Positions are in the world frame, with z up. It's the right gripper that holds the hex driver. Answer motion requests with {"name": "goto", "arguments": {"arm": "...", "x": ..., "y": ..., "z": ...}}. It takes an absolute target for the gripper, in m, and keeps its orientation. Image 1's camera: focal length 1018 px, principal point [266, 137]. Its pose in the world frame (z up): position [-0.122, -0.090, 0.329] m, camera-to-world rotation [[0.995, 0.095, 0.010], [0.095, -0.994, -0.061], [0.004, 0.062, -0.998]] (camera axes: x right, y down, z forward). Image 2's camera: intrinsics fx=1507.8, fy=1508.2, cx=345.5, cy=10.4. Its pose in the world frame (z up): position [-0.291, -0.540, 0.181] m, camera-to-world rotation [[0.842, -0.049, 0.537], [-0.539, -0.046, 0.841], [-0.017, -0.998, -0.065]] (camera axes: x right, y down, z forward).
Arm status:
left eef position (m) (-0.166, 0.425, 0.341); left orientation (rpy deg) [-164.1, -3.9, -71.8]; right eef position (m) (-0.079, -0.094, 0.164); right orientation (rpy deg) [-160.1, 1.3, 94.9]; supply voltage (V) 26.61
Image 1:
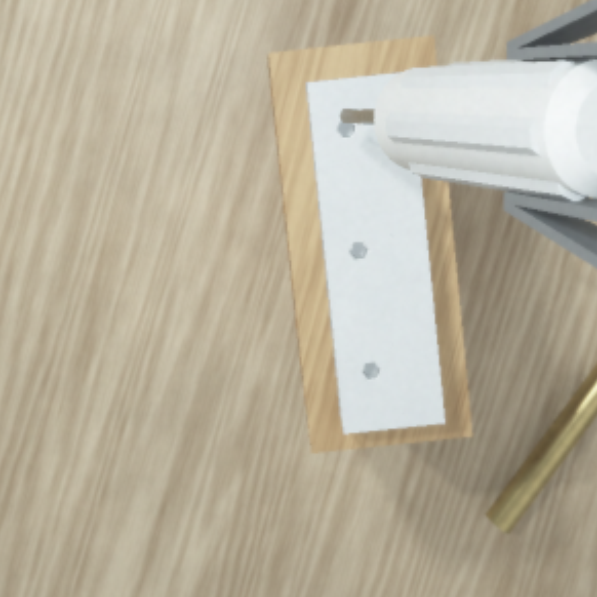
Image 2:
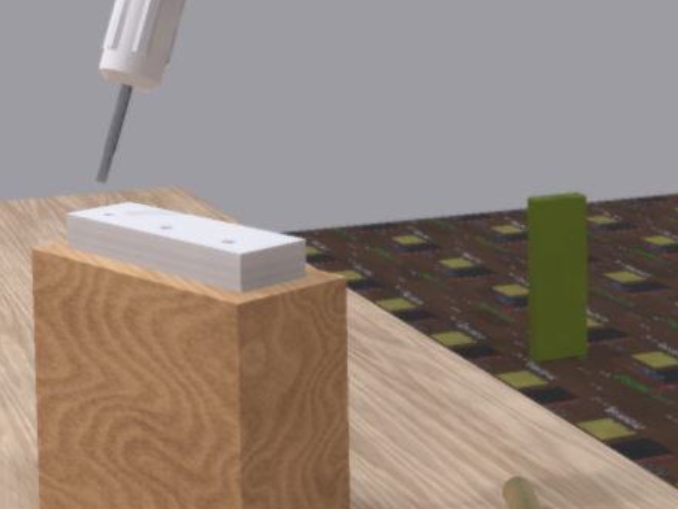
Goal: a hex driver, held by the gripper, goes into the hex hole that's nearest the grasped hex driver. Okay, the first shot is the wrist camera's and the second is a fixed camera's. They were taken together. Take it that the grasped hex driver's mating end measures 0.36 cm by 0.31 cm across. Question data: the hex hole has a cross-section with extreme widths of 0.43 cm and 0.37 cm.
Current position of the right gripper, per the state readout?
(-0.079, -0.094, 0.164)

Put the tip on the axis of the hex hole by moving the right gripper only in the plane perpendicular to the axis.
{"name": "goto", "arguments": {"arm": "right", "x": -0.078, "y": -0.098, "z": 0.164}}
